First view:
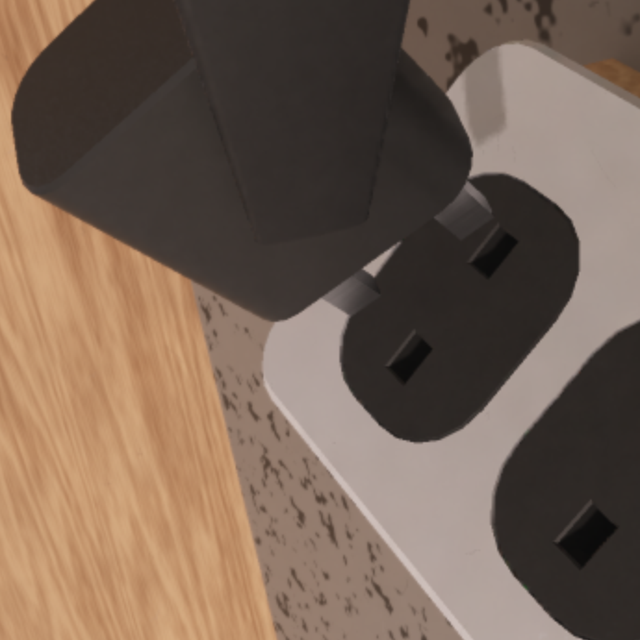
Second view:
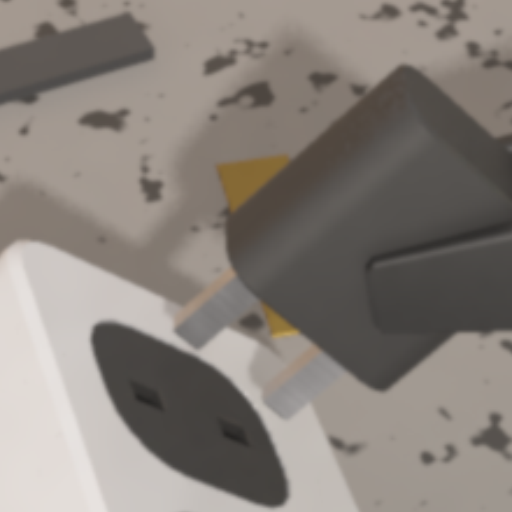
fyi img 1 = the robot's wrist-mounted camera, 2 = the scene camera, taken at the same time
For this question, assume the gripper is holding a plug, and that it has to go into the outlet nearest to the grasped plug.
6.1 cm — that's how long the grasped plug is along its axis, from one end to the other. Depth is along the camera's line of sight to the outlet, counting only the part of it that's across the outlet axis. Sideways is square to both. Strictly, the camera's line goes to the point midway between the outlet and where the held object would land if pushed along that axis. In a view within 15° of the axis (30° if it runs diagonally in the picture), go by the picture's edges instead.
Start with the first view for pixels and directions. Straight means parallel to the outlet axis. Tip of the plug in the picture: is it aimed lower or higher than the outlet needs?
lower

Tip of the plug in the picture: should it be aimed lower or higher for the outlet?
higher

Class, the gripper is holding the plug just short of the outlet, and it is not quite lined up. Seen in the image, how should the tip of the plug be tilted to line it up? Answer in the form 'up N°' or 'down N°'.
up 2°

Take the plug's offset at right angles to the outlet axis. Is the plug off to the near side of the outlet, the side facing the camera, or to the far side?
far

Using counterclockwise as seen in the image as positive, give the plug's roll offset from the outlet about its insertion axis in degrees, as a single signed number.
-21

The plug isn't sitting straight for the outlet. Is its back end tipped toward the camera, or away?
Toward

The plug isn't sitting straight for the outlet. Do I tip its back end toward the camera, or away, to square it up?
Away

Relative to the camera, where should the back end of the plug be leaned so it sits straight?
Away from the camera

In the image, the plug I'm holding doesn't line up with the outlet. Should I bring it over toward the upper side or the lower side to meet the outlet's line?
lower
